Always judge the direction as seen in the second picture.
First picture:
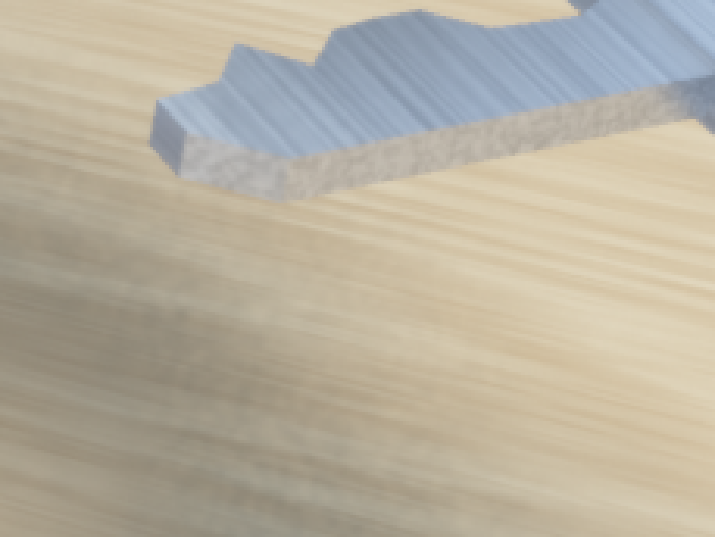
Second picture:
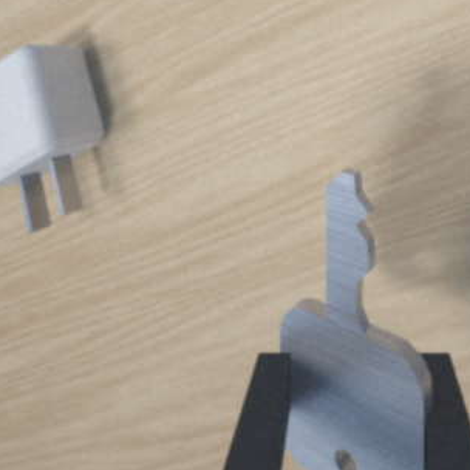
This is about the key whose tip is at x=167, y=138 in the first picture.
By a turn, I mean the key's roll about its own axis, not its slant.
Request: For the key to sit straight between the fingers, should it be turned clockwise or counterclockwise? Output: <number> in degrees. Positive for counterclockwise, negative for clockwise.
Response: 31.7
